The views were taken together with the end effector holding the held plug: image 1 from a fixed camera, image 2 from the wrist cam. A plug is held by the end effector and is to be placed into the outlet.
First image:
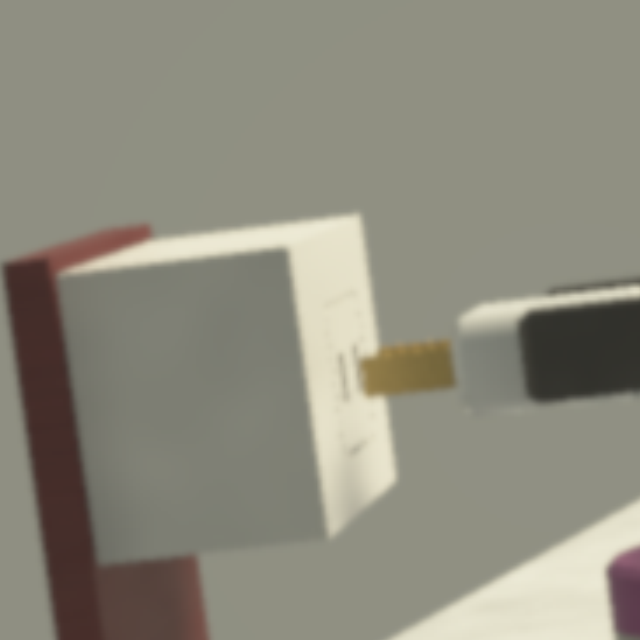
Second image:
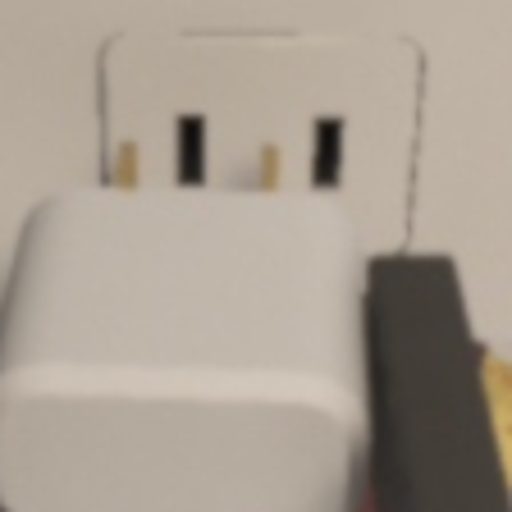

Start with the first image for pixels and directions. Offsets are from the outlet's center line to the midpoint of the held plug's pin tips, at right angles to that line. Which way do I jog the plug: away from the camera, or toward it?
away
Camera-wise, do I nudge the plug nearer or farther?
farther
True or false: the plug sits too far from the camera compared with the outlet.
False
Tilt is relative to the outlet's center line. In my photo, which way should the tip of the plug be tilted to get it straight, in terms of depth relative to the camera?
Toward the camera
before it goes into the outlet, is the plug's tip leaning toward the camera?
no
